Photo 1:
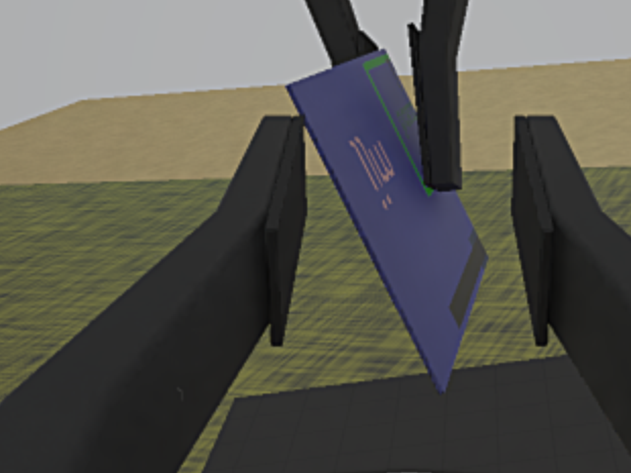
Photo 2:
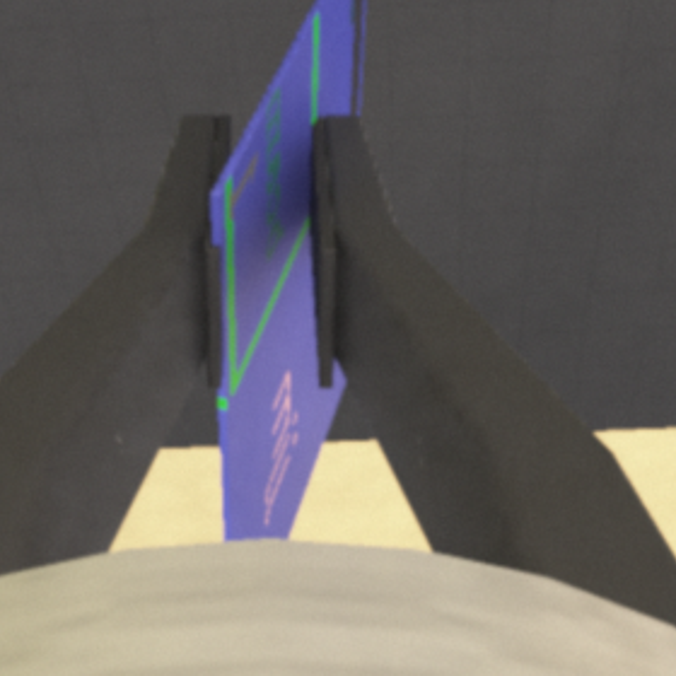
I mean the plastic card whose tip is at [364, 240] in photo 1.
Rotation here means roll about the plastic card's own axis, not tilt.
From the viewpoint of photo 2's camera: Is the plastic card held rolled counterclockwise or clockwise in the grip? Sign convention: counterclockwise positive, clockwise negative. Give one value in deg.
-18
